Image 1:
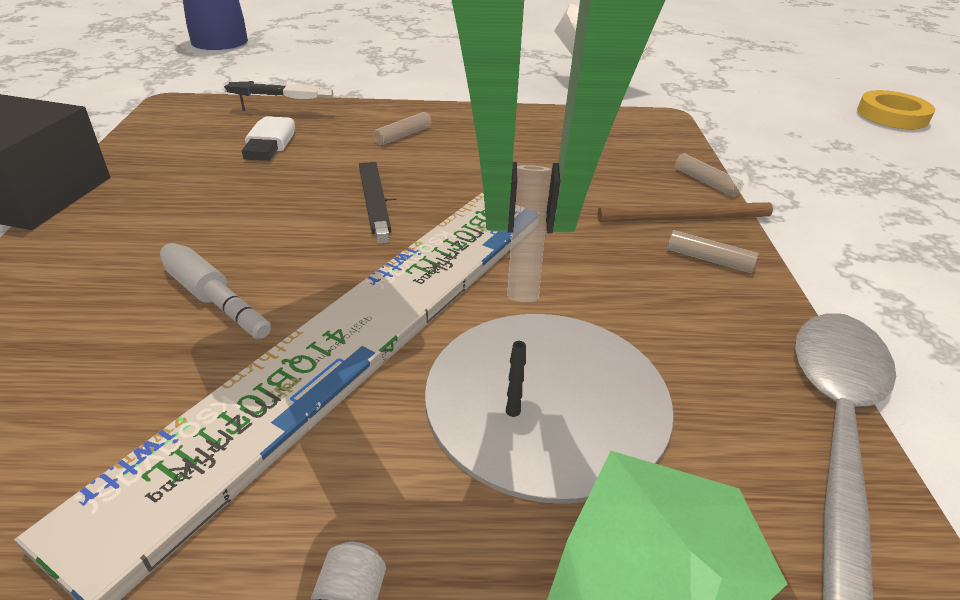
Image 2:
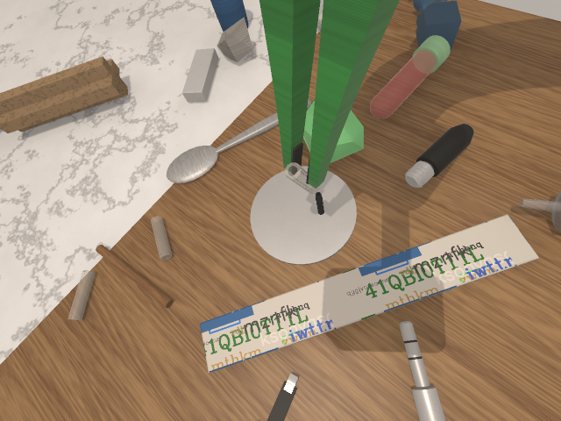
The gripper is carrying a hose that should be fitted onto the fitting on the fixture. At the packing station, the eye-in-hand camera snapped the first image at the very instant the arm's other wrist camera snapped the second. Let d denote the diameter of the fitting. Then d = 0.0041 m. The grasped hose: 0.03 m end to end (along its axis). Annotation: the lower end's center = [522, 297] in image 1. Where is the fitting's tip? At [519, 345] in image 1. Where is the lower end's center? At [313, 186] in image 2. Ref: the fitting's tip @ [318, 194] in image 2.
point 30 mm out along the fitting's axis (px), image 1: [529, 243]
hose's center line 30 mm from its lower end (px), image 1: [533, 170]
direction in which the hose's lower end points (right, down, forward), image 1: [-0.06, 0.94, 0.34]
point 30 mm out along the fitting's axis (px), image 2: [313, 165]
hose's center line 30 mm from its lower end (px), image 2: [293, 171]
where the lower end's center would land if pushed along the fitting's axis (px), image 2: [315, 197]
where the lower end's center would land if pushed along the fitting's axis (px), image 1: [519, 337]

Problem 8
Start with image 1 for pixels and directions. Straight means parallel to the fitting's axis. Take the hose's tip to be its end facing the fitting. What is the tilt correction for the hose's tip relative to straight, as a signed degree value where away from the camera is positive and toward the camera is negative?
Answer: +19°

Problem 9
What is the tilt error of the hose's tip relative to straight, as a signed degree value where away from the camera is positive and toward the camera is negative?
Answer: -19°

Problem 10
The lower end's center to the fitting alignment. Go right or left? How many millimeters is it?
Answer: right, 0.2 mm

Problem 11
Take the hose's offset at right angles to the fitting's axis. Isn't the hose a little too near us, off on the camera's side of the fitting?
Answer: No

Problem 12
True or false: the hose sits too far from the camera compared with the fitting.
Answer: True
